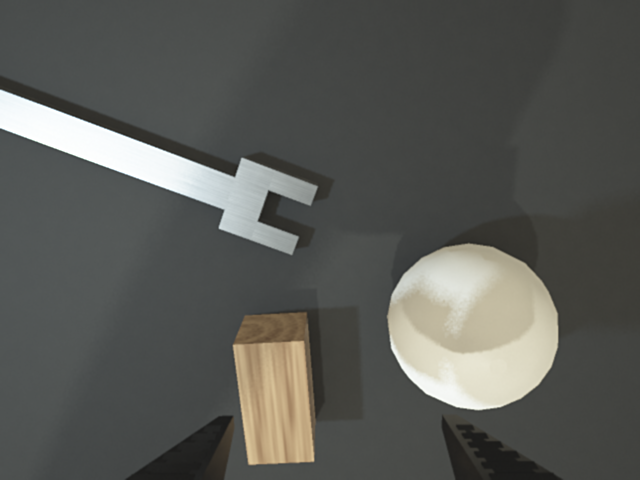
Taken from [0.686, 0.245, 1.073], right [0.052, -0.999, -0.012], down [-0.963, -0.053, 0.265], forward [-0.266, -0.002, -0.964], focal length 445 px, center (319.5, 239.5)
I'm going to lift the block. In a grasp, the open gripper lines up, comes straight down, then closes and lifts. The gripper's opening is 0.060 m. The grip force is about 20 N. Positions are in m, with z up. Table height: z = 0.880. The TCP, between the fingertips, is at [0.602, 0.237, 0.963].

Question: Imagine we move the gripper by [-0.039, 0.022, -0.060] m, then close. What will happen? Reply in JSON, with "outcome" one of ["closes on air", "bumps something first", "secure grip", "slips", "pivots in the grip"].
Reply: {"outcome": "secure grip"}

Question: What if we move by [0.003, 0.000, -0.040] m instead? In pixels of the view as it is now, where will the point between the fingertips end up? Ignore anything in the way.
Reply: [335, 344]
